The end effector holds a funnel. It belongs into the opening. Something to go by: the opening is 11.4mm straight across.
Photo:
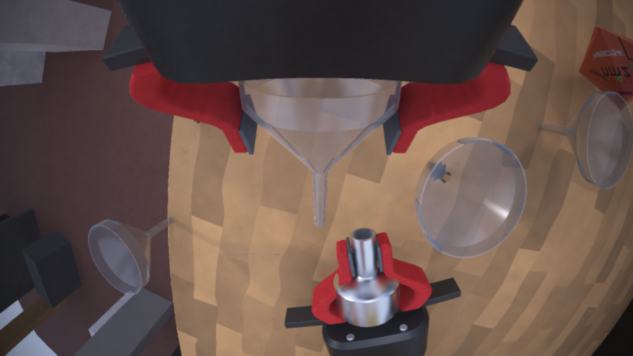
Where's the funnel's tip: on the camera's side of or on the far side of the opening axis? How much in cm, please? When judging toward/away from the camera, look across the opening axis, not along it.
Far side, 0.1 cm
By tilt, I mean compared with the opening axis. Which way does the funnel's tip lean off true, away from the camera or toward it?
Away
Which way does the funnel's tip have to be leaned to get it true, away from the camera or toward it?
Toward
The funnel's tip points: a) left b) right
a
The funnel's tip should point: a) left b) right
b
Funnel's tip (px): [319, 223]
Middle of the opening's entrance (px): [362, 233]
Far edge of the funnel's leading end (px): [319, 219]
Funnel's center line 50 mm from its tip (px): [320, 142]
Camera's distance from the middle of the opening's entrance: 14.8 cm
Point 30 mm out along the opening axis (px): [357, 182]
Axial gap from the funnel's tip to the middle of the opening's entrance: 1.0 cm
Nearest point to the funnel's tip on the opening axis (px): [361, 218]
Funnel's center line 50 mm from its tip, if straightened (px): [303, 130]
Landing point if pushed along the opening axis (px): [322, 238]
